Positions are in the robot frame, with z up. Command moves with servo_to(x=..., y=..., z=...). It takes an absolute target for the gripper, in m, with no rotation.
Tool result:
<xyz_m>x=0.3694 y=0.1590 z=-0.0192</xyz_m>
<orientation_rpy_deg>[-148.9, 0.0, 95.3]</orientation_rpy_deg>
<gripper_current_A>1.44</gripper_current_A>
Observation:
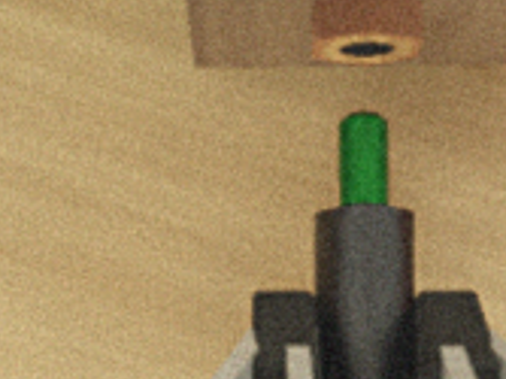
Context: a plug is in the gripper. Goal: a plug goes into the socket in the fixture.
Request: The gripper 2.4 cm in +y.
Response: servo_to(x=0.3694, y=0.1830, z=-0.0192)
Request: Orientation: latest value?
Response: [-148.9, 0.0, 95.3]
